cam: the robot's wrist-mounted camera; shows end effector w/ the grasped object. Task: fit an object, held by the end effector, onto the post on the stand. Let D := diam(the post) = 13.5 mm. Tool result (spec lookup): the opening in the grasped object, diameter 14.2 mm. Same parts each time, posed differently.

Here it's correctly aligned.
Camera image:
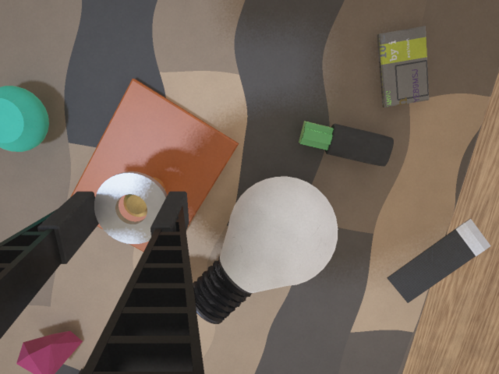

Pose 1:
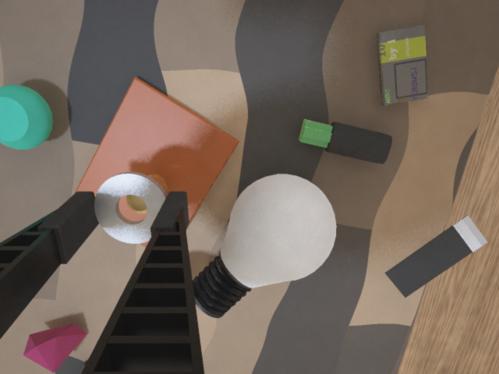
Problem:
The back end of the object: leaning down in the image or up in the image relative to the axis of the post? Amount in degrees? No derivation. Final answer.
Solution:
down, 1°

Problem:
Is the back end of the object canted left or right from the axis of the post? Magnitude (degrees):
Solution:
0°

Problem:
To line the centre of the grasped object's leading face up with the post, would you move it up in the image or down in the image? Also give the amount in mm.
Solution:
0 mm

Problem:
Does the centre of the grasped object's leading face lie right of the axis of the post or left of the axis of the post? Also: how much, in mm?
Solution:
0 mm
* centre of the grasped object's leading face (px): (134, 206)
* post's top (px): (139, 201)
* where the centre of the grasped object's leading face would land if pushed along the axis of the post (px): (139, 201)
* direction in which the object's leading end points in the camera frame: [0.01, -0.29, 0.96]

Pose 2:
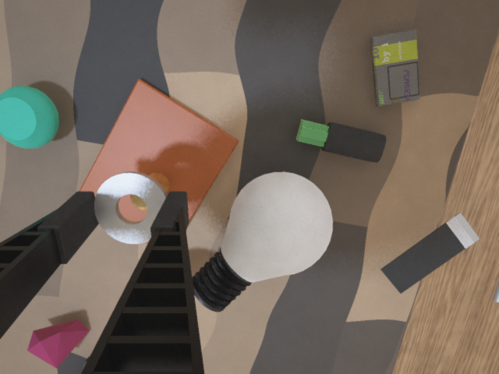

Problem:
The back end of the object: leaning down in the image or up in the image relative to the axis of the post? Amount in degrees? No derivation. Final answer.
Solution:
0°

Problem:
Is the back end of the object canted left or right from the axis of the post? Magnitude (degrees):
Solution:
0°

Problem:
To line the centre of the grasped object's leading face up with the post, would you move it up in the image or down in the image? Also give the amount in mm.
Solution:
0 mm

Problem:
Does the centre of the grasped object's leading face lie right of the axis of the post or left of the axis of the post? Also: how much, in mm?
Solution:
0 mm
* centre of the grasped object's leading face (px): (134, 206)
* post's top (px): (142, 198)
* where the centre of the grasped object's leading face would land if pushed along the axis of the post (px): (143, 198)
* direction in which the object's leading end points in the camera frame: [0.00, -0.25, 0.97]

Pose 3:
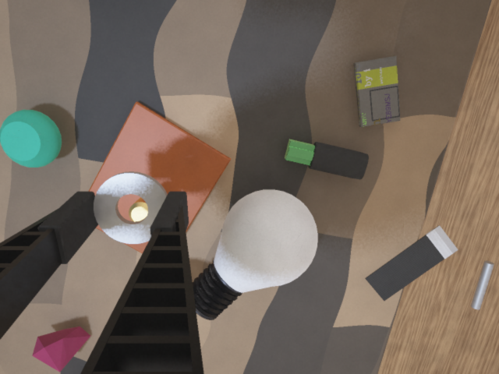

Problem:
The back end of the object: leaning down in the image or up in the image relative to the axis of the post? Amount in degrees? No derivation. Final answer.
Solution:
0°

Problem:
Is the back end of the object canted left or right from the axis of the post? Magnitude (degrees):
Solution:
right, 4°

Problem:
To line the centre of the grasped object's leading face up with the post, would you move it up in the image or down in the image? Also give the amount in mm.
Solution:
down, 13 mm

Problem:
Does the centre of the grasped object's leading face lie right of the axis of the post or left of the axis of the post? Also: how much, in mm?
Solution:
right, 5 mm
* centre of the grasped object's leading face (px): (133, 206)
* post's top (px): (140, 215)
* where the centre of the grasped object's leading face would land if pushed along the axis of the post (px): (148, 192)
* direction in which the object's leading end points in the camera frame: [-0.08, -0.25, 0.97]
